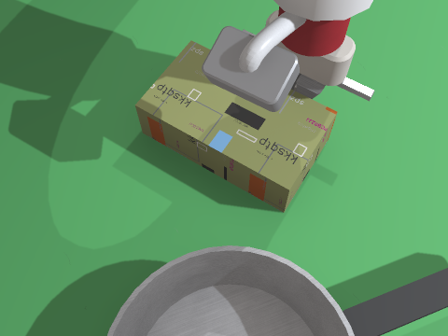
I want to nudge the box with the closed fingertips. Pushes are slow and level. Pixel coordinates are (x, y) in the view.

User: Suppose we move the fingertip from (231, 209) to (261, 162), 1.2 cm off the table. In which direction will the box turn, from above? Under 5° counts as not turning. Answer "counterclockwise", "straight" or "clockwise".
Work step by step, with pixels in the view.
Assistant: In the view, it goes mostly up.
The center of mass is at (235, 123). Projected to the push's height, it's at (235, 129).
The push's line passes right of the center of mass.
Pushing up, right of the center of mass, turns it counterclockwise.
Answer: counterclockwise
